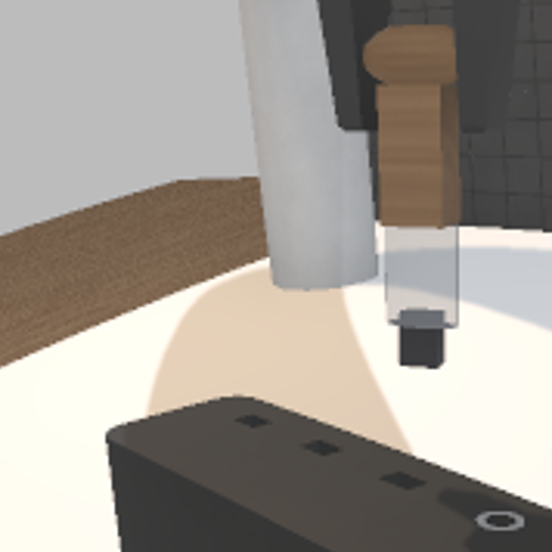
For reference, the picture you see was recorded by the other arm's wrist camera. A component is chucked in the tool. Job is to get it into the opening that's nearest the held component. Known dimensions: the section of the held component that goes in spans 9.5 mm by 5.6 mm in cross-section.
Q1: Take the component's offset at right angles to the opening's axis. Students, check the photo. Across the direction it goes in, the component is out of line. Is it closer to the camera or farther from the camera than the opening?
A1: Farther
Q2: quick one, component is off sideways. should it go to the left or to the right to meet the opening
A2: to the left
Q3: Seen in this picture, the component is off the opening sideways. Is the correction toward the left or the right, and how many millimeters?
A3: Toward the left, 4.6 mm
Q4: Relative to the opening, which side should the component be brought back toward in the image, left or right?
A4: Left
